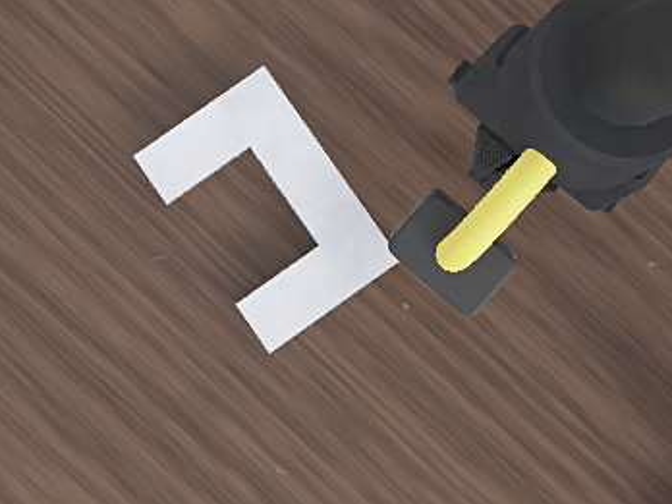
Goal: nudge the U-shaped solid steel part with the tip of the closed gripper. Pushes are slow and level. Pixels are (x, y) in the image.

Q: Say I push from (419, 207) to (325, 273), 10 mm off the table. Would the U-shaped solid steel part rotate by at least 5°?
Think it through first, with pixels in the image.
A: In the image, it goes mostly left.
The center of mass is at (277, 200).
The push's line passes below the center of mass.
Pushing left, below the center of mass, turns it clockwise.
Answer: Yes
